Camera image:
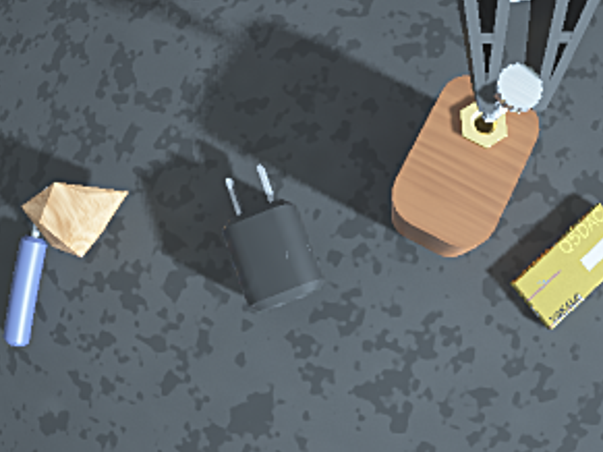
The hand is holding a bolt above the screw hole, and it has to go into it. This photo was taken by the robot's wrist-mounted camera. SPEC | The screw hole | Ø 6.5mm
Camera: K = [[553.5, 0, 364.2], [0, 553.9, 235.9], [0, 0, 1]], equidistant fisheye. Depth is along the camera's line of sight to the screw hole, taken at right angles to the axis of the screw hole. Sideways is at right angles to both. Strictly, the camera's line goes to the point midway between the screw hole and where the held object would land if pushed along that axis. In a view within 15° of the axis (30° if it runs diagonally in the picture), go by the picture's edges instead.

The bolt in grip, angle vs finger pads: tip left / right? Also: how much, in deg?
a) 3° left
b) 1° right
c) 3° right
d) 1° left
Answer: a
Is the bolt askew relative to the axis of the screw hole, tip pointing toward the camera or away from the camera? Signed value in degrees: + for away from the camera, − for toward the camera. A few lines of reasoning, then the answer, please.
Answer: If it were straight, the bolt would be seen about 22° from end-on
It's seen about 20° from end-on
Its top leans 22 - 20 = 2° toward the camera, so its tip points away from the camera
So: 2
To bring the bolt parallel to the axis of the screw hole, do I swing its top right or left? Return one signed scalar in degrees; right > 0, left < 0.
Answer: -6
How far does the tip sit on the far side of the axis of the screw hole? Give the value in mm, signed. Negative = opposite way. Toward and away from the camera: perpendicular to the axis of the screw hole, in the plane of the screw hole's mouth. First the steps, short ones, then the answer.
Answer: Tip at (489, 115), screw hole at (484, 122)
Gap along the axis ≈ 7.9 mm
Pushed straight in, it lands at (484, 122)
Its miss has a component of 0.0 px toward the camera
Scale that way ≈ 2.91 px/mm
Offset = 0.0 / 2.91 = 0.0 mm
So: 0.0
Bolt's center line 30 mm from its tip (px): (517, 88)
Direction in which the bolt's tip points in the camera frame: [-0.03, 0.01, 1.00]
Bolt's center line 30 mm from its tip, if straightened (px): (509, 77)
